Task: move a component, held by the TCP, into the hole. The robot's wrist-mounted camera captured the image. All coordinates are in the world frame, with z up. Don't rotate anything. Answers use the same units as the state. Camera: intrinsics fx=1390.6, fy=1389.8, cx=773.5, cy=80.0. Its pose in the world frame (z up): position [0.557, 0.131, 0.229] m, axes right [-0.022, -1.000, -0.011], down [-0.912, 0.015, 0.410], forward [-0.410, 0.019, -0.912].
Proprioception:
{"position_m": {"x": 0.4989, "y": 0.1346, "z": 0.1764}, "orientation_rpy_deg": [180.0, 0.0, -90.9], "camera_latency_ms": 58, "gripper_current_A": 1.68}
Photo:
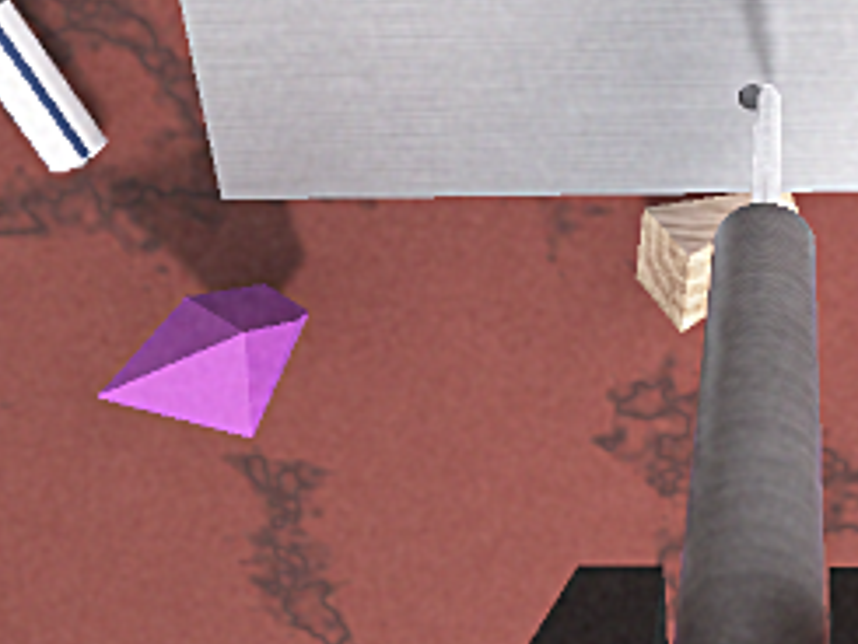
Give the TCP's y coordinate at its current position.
0.1346
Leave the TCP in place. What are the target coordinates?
{"x": 0.4989, "y": 0.1346, "z": 0.1764}
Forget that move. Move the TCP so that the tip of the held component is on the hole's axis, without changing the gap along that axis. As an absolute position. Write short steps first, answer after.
Now at {"x": 0.4989, "y": 0.1346, "z": 0.1764}
Move by {"x": -0.0014, "y": 0.0018, "z": 0.0000}
x: 0.4989 - 0.0014 = 0.4975
y: 0.1346 + 0.0018 = 0.1364
z: 0.1764 + 0.0000 = 0.1764
Answer: {"x": 0.4975, "y": 0.1364, "z": 0.1764}
